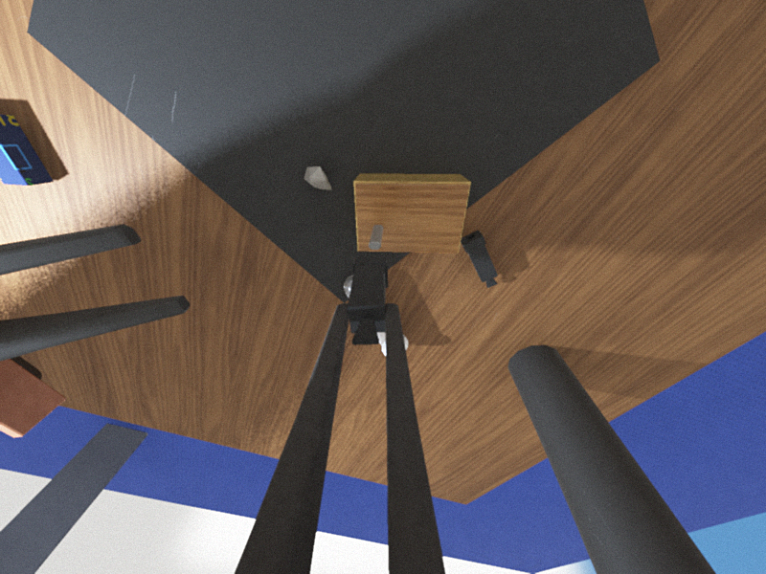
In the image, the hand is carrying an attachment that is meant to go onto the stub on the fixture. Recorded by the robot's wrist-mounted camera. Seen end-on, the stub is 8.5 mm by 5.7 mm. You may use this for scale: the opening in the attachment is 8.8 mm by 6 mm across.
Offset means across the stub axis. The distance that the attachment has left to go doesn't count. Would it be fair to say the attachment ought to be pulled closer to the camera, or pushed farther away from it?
pulled
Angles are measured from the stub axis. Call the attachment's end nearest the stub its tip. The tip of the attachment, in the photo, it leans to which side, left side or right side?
left
